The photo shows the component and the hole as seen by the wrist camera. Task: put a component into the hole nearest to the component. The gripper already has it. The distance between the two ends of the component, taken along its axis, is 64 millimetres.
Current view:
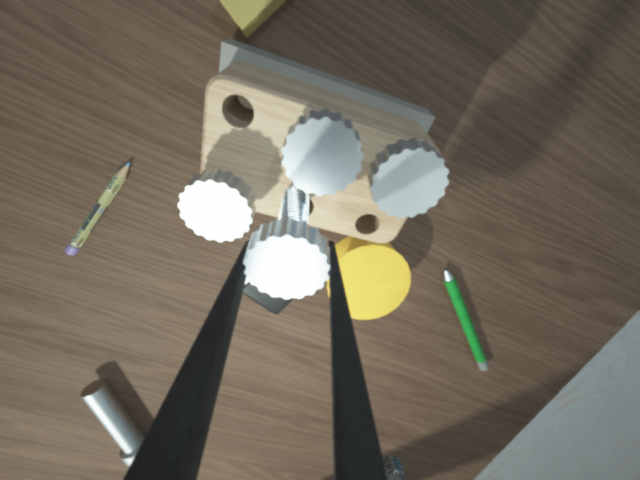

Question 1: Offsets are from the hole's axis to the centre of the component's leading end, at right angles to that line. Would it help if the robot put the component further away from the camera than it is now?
Yes
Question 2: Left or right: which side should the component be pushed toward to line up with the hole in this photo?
right
